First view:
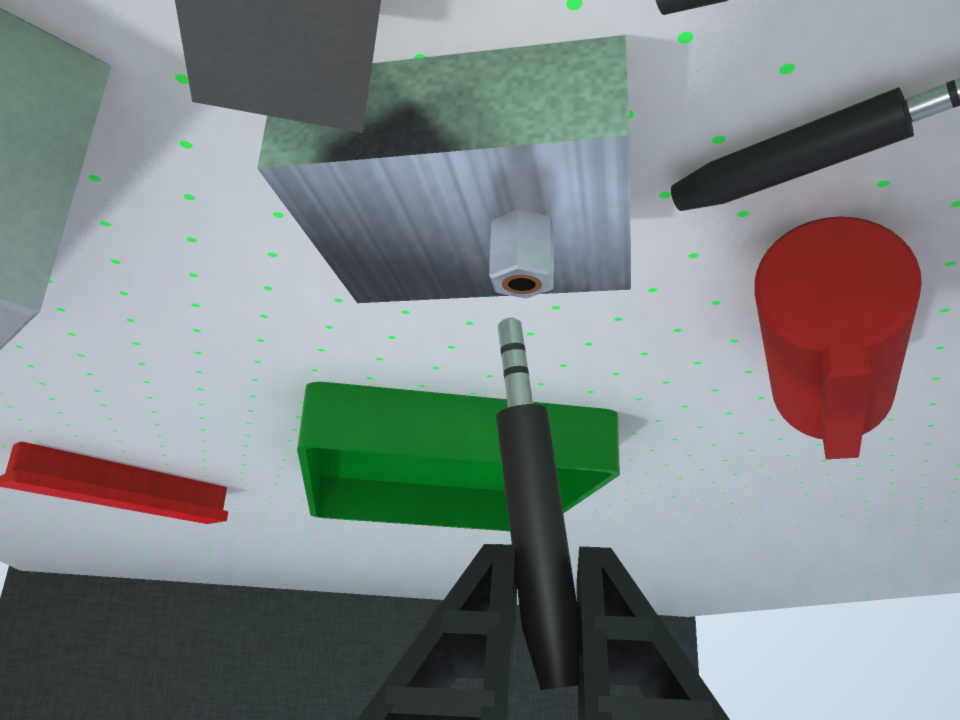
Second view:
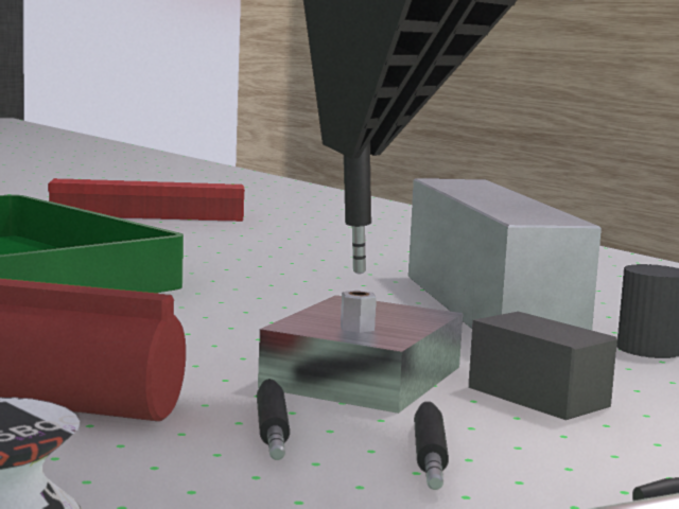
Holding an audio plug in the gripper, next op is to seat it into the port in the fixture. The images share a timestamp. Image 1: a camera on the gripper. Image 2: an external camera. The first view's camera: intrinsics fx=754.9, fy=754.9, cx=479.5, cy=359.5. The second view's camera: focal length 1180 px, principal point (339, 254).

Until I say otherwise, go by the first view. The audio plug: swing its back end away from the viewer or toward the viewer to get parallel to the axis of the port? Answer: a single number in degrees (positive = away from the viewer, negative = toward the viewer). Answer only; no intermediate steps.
1

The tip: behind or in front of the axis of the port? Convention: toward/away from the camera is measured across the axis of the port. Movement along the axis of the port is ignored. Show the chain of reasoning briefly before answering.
The first view: tip at (509, 321), port at (521, 284)
The second view: tip at (359, 272), port at (359, 293)
Let g be the gap along the axis, d the offset away from the first view's camera, and s the offset to the right in the first view
s ≈ -1.7 mm
In the first view it looks 5.3 mm out along the axis: 0.88 g + 0.47 d = 5.3
In the second view it looks -0.1 mm across the axis (right is positive): -0.85 d - 0.52 s = -0.1
Solving: g = 5.4 mm, d = 1.2 mm
Answer: Behind

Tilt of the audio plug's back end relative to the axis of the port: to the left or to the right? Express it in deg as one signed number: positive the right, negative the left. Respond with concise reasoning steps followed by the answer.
Tip at (509, 321)
30 mm back along its center line: (537, 531)
If it were straight, that would be at (502, 532)
The difference has a component of 34.9 px to the right
At about 7.82 px/mm, that's 34.9 / 7.82 = 4.5 mm
Its back end leans asin(4.5 / 30) = 9° that way, so its tip points to the left
Answer: 9
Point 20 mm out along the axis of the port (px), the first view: (518, 416)
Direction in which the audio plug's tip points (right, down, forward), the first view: [-0.11, -0.91, 0.39]
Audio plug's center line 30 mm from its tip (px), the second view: (356, 164)
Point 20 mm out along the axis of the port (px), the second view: (362, 220)
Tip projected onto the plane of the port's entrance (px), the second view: (358, 292)
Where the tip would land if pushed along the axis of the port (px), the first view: (509, 288)
